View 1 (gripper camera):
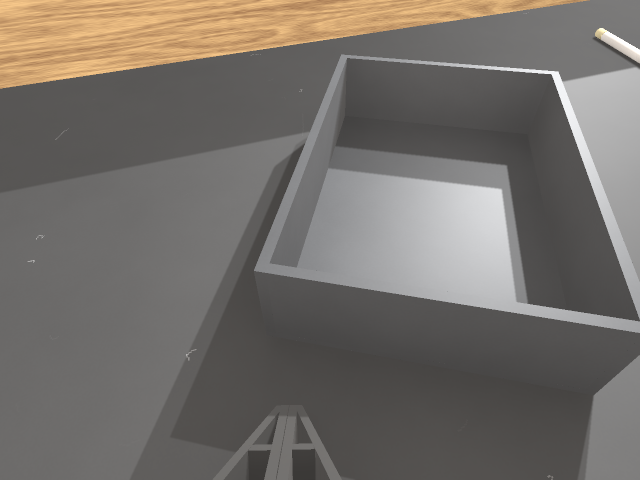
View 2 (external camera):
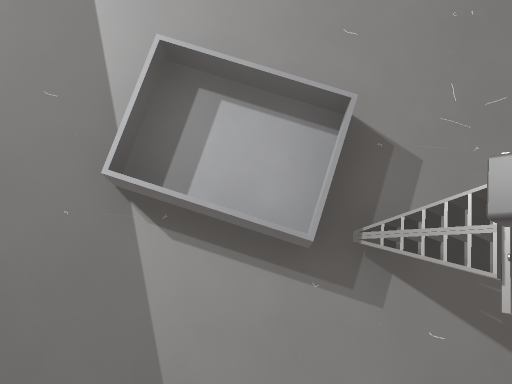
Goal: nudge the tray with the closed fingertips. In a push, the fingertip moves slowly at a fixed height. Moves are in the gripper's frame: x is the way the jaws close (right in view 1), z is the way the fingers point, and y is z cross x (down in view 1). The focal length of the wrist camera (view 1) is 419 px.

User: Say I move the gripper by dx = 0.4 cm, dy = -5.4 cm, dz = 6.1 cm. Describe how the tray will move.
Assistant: It slides, and turns clockwise by about 20° (seen from above).

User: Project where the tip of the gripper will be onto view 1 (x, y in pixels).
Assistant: (304, 236)

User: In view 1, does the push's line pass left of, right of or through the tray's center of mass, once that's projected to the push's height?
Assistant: Left of it
